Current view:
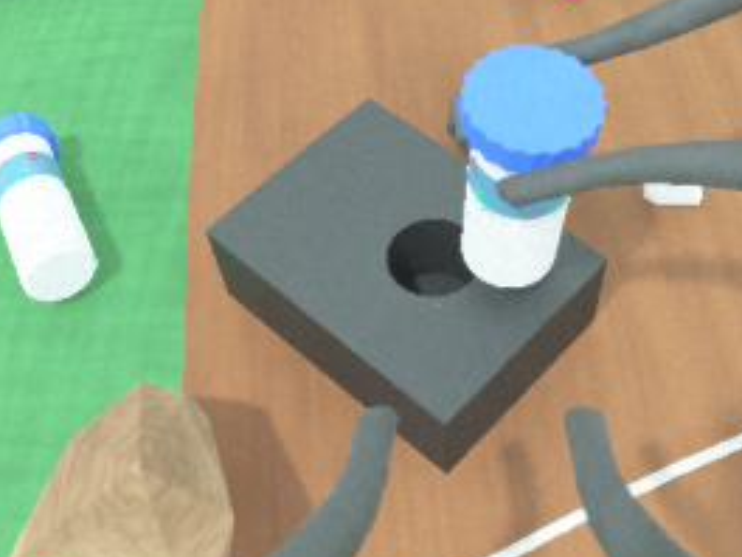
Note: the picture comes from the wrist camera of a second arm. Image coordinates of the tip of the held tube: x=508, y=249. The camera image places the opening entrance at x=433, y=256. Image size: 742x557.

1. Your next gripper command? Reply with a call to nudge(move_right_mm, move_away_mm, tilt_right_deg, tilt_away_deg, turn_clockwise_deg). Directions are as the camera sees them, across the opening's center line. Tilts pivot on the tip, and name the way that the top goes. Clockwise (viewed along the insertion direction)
nudge(-16.5, 2.0, -2, 4, 0)
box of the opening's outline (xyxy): [386, 218, 480, 296]
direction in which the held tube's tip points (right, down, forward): [-0.06, 0.34, 0.94]
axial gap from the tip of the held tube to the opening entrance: 6.3 mm
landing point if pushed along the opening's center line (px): x=507, y=265
